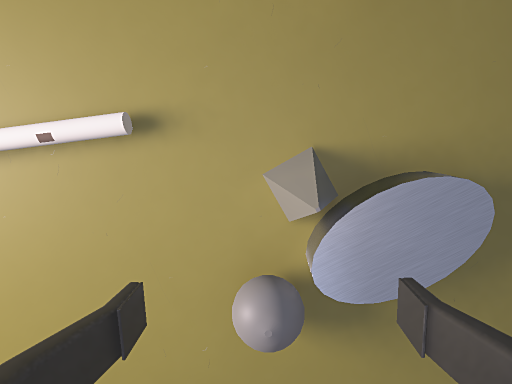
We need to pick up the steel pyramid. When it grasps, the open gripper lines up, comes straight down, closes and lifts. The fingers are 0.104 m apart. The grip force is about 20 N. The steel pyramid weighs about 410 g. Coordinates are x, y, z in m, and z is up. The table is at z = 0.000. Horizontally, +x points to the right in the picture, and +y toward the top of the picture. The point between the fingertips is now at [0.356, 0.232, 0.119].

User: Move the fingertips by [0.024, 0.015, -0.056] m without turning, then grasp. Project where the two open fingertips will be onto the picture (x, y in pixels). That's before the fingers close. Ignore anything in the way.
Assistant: [219, 231] and [402, 227]

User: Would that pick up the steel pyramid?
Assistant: No.

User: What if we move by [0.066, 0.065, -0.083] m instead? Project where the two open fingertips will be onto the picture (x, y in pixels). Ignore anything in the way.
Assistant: [290, 142] and [459, 137]

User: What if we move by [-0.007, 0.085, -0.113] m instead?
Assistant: [186, 112] and [333, 107]

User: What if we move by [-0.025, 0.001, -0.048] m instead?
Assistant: [132, 258] and [317, 255]
